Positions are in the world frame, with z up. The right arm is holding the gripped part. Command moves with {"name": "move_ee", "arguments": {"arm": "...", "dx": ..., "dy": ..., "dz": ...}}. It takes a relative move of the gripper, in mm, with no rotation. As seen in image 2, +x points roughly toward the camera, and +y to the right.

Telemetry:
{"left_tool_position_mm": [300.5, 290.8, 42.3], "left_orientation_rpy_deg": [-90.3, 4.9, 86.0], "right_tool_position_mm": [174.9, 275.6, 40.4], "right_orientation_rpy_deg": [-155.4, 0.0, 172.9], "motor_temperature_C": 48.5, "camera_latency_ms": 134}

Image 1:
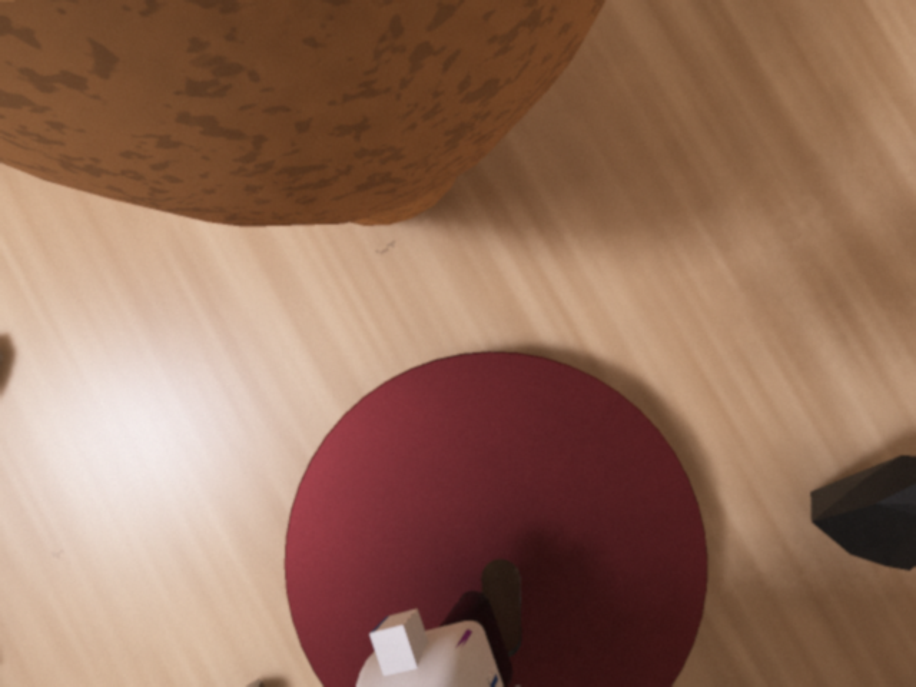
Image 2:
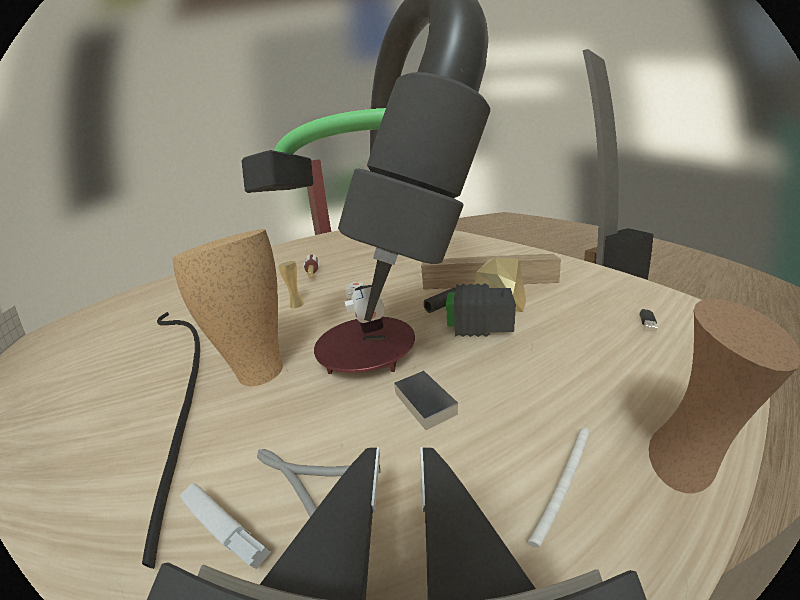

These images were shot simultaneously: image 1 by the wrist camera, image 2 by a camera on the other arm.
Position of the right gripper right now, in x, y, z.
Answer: [174.9, 275.6, 40.4]
